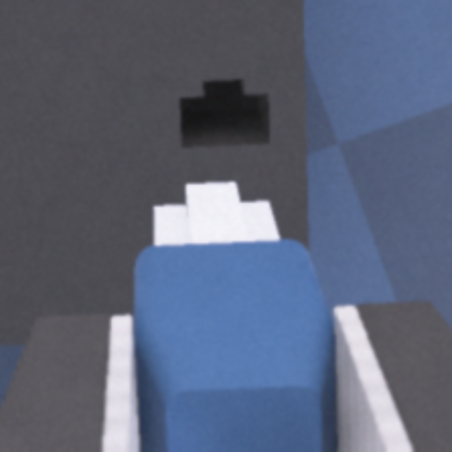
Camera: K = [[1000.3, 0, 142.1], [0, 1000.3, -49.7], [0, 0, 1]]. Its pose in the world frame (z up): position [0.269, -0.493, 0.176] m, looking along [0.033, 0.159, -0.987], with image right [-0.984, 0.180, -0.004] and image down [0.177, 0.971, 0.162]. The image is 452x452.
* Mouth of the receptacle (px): (224, 120)
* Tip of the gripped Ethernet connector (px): (212, 233)
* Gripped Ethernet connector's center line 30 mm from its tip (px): (239, 415)
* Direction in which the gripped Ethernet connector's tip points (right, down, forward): [0.00, -0.17, 0.99]
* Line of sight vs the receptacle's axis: 19 degrees
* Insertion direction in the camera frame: [0.00, -0.16, 0.99]
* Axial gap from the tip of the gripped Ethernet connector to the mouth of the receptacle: 35 mm
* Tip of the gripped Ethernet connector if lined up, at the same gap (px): (251, 234)
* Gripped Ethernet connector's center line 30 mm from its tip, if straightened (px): (238, 414)
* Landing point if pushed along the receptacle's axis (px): (195, 120)

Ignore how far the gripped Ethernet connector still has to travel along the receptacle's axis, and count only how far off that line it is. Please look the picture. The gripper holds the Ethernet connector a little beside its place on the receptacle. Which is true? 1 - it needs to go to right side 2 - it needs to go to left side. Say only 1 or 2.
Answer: 1

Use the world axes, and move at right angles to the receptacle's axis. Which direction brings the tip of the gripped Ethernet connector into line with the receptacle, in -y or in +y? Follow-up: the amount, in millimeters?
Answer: +y, 1 mm

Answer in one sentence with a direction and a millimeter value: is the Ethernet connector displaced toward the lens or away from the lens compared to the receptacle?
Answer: It is displaced 1 mm toward the lens.

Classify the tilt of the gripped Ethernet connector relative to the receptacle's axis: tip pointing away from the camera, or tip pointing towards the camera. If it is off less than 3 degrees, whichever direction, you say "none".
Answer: none

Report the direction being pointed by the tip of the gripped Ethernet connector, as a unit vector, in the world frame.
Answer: [0.00, 0.00, -1.00]

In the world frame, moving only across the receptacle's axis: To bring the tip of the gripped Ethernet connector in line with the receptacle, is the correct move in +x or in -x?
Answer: -x

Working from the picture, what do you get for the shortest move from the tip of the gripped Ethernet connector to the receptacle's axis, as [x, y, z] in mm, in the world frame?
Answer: [-3.9, 0.8, 0.0]
